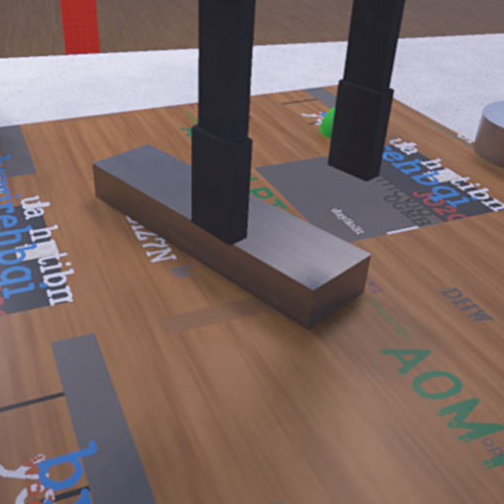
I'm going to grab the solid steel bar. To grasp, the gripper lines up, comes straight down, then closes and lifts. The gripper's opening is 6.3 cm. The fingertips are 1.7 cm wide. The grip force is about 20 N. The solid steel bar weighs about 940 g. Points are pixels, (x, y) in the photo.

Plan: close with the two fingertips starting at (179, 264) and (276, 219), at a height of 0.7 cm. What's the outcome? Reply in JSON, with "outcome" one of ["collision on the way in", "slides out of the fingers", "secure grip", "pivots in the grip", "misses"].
{"outcome": "secure grip"}
